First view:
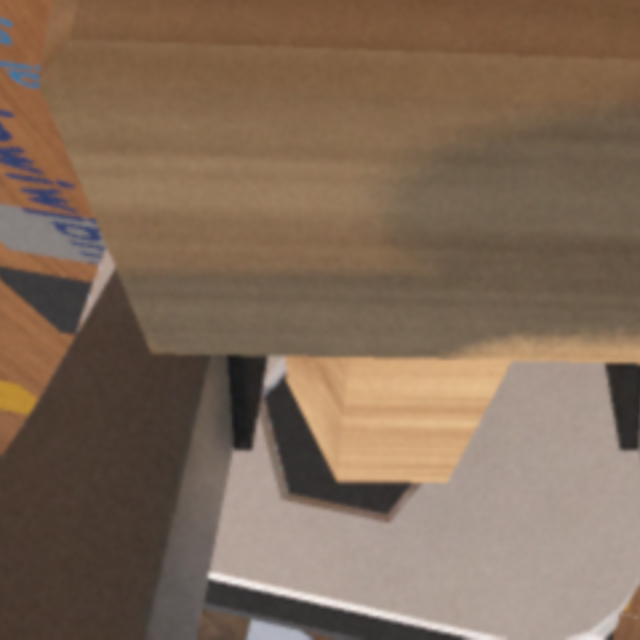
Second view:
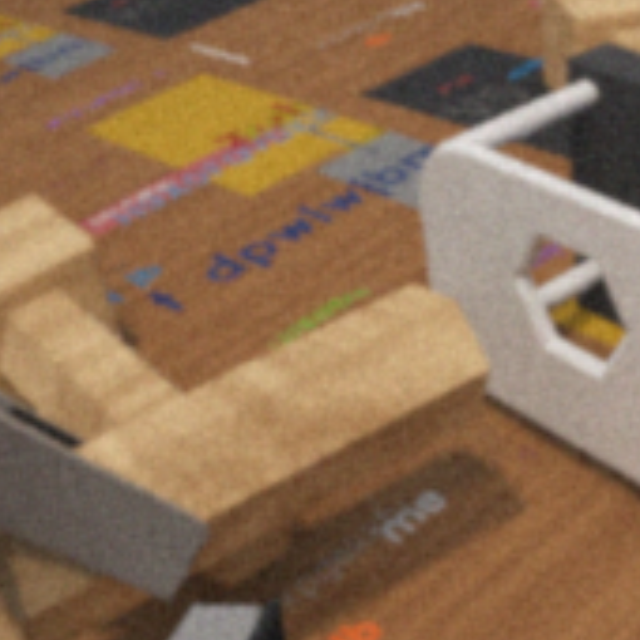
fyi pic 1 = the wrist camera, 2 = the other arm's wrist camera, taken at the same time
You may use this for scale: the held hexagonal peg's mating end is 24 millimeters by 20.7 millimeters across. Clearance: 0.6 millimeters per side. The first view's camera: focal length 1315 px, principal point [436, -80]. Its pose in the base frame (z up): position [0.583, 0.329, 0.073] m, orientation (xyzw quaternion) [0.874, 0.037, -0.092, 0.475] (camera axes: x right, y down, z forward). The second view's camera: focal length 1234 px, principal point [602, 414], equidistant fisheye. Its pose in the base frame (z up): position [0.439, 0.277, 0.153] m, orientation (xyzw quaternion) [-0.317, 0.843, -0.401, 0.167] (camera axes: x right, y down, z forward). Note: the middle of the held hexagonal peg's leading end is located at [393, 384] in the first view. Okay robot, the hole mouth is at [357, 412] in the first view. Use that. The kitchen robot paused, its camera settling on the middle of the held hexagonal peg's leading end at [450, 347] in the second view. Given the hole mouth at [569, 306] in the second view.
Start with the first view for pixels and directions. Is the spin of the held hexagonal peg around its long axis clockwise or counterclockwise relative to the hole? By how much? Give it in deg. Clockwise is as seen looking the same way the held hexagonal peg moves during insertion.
Counterclockwise, 11°

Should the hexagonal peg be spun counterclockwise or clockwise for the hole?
Clockwise

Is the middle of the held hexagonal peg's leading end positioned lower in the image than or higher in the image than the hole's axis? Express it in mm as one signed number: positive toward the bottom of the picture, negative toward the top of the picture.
2

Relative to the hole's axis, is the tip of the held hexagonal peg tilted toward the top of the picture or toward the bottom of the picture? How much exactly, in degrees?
Up, 1°

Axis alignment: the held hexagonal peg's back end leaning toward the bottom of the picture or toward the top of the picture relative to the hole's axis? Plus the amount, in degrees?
Down, 1°

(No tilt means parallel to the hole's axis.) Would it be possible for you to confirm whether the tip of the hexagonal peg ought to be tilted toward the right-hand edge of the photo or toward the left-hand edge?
It ought to be tilted toward the right-hand edge.
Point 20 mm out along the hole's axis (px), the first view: [348, 372]
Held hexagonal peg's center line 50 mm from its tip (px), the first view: [426, 244]
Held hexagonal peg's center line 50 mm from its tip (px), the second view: [179, 487]
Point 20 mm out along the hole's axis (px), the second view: [481, 359]
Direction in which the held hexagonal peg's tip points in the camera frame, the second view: [0.74, -0.43, 0.51]
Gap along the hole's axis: 22 mm
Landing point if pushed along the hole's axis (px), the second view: [546, 291]
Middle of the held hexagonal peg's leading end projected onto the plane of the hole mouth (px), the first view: [398, 426]

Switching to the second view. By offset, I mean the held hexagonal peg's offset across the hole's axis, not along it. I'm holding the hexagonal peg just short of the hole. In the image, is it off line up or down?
up

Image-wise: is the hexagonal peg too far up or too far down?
Too far up

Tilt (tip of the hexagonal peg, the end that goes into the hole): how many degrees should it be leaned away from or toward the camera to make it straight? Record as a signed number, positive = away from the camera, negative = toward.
3°

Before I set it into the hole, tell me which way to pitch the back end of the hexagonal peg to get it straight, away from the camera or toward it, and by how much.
Toward the camera by 3°
